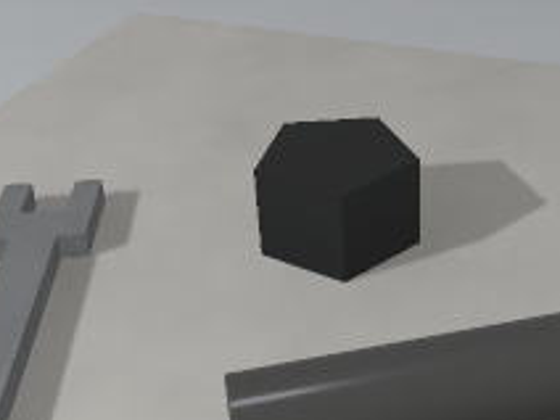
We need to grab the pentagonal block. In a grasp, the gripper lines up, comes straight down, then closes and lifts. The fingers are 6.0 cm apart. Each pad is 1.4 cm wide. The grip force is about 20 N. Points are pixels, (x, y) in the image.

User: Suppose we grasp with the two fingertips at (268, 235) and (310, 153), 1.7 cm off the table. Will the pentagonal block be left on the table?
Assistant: No.
